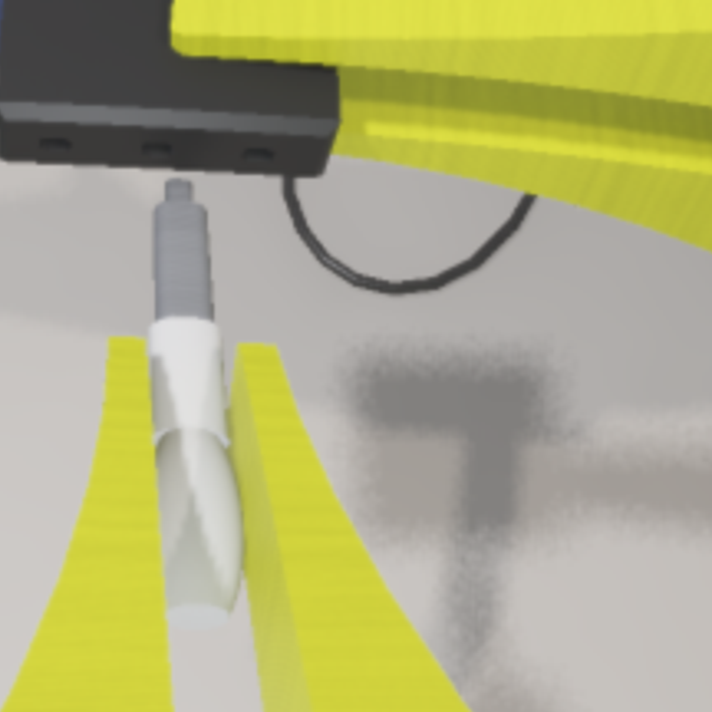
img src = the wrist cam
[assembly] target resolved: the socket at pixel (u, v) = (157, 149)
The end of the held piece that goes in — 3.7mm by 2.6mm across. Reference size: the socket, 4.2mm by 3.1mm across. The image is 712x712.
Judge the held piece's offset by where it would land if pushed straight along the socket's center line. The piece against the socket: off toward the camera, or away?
away

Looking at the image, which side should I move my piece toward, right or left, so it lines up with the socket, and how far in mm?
Left, 3 mm

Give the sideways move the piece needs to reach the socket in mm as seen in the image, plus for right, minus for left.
-3 mm

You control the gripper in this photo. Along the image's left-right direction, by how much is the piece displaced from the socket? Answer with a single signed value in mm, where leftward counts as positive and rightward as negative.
-3 mm

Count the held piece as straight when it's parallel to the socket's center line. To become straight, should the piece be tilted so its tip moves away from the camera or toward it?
It should be tilted so its tip moves toward the camera.

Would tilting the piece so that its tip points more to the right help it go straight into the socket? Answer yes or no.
yes

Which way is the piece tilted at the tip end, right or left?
Left
